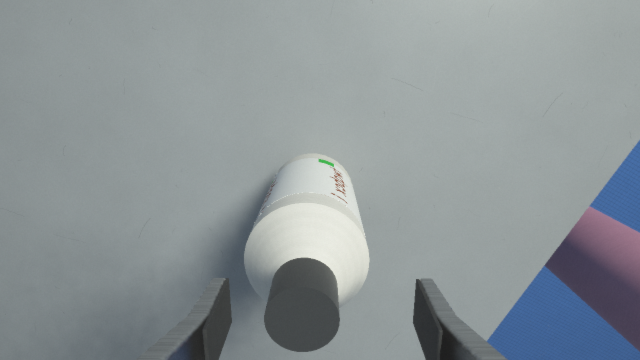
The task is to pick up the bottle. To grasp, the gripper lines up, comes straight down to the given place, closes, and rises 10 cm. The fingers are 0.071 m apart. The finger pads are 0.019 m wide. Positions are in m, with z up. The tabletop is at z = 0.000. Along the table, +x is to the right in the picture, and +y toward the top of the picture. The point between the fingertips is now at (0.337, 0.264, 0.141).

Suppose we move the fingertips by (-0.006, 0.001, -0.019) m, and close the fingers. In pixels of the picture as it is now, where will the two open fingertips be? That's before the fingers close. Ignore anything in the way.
(227, 273) and (391, 274)

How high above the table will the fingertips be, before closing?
0.122 m

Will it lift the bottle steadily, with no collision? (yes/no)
yes
